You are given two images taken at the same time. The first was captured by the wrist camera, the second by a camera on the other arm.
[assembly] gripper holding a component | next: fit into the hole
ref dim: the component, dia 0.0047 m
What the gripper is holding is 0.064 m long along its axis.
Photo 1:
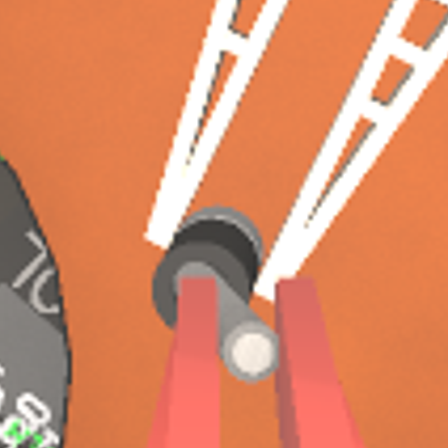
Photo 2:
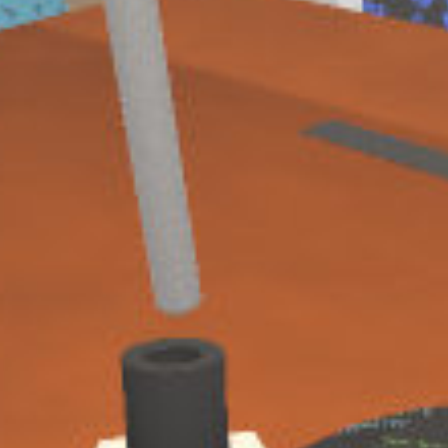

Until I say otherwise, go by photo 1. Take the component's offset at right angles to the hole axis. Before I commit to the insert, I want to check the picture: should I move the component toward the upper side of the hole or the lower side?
Move it toward the lower side in the picture.

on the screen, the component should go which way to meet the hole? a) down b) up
a

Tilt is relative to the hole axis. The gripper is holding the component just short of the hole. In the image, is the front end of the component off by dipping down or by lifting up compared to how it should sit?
down

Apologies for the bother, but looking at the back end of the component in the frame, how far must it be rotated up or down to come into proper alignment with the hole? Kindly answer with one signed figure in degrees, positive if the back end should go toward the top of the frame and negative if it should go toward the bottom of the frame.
-8°

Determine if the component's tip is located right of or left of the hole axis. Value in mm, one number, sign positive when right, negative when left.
0
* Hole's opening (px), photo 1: (200, 291)
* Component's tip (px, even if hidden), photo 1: (195, 282)
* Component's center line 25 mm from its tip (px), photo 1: (213, 304)
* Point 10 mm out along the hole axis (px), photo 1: (191, 311)
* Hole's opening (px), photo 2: (172, 354)
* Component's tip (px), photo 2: (179, 307)
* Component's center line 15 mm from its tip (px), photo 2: (157, 172)
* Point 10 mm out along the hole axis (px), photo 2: (167, 262)
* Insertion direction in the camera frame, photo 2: [0.05, 0.91, 0.42]
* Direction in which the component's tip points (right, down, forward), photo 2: [0.15, 0.80, 0.58]
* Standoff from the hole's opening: 6 mm
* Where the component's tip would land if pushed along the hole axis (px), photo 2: (182, 359)
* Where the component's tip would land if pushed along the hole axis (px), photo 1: (200, 271)
